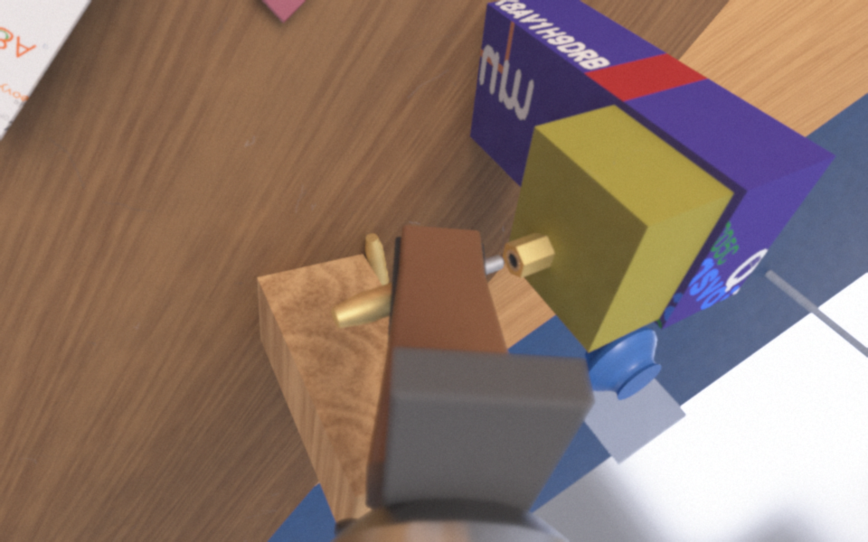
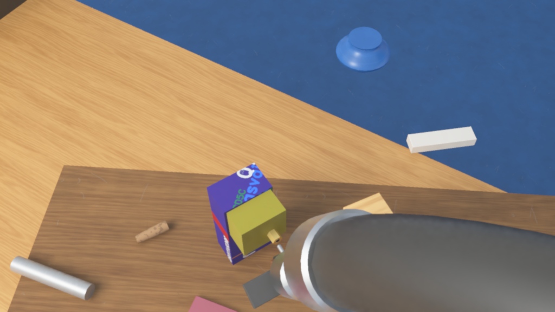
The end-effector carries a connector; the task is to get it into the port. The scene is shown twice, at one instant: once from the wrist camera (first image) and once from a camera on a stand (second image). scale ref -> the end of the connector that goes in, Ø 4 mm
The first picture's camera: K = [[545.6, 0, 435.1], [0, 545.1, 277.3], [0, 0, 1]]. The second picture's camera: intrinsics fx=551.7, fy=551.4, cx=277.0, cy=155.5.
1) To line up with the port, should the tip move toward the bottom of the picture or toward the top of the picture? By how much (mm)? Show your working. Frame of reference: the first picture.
Tip at (500, 261), port at (513, 260)
Gap along the axis ≈ 4.6 mm
Pushed straight in, it lands at (514, 256)
Its miss has a component of 3.5 px toward the top of the picture
Scale that way ≈ 3.67 px/mm
Offset = 3.5 / 3.67 = 1.0 mm
Answer: 1.0 mm down
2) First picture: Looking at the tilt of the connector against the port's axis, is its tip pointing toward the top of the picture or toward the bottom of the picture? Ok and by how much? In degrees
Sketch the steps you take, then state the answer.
Tip at (500, 261)
30 mm back along its center line: (400, 295)
If it were straight, that would be at (400, 299)
The difference has a component of 2.9 px toward the top of the picture
At about 4.05 px/mm, that's 2.9 / 4.05 = 0.7 mm
Its tail end leans asin(0.7 / 30) = 1° that way, so its tip points toward the bottom of the picture
Answer: 1° down
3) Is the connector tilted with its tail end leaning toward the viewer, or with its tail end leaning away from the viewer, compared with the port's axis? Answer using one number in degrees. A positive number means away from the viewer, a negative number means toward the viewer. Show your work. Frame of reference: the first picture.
If it were straight, the connector would be seen about 62° from end-on
It's seen about 59° from end-on
Its tail end leans 62 - 59 = 3° toward the viewer, so its tip points away from the viewer
Answer: -3
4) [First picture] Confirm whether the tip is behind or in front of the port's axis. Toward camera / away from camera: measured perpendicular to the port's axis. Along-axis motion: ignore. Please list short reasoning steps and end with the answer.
The first picture: tip at (500, 261), port at (513, 260)
The second picture: tip at (278, 245), port at (277, 240)
Let g be the gap along the axis, d the offset away from the first picture's camera, and s the offset downward in the first picture
s ≈ -1.0 mm
In the first picture it looks 3.1 mm out along the axis: 0.87 g + 0.49 d = 3.1
In the second picture it looks -1.9 mm across the axis (right is positive): 0.62 d + 0.78 s = -1.9
Solving: g = 4.6 mm, d = -1.8 mm
Answer: In front
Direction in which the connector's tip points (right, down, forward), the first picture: [0.87, -0.29, 0.40]
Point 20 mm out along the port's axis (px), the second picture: (289, 257)
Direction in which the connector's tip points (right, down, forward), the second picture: [-0.50, -0.69, 0.52]
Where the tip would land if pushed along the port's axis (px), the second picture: (275, 241)
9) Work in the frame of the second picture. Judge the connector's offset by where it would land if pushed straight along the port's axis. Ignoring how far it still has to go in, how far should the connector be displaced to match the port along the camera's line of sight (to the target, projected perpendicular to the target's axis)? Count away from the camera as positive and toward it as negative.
+0.8 mm
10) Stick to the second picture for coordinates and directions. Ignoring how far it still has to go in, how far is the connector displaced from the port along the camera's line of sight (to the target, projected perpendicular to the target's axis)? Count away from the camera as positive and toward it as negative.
-0.8 mm
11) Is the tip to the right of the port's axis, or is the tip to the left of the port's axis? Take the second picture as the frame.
Left
